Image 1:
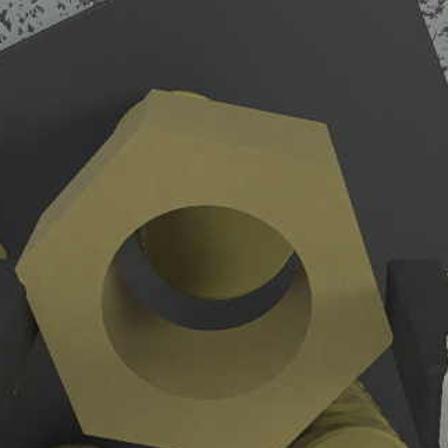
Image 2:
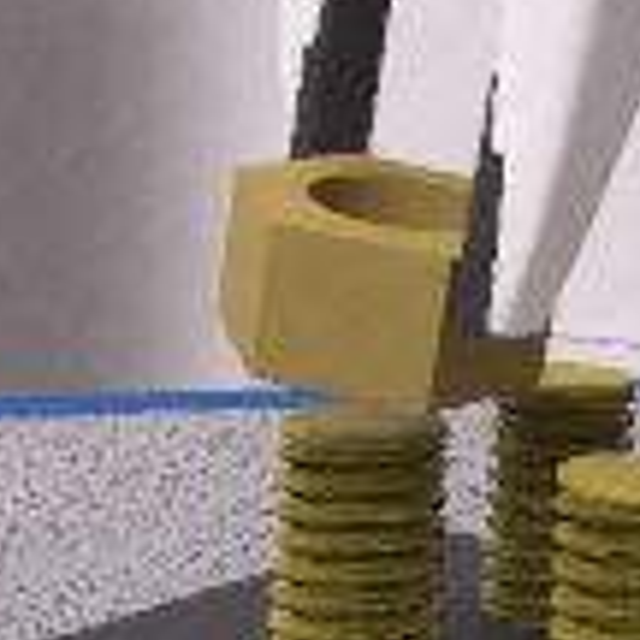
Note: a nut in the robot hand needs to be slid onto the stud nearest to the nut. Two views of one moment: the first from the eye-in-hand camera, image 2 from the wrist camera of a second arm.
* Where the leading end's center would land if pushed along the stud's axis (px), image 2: x=373, y=425
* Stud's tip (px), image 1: x=222, y=225
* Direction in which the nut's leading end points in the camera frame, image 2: [-0.17, 0.96, 0.23]
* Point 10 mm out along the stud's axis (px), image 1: x=239, y=248

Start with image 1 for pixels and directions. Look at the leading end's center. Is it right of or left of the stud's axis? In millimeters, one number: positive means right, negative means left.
-4.0

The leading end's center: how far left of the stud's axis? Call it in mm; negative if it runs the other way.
4.0
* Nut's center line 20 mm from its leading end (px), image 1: x=206, y=304
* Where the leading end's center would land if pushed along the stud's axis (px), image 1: x=194, y=222
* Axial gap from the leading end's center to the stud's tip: 10.1 mm
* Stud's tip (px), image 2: x=364, y=419
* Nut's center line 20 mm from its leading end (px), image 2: x=399, y=204
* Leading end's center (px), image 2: x=377, y=348
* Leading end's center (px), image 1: x=209, y=246

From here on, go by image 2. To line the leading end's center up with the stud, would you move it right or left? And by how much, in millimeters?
Left, 1.3 mm

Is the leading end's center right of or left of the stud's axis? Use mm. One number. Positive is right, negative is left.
1.3
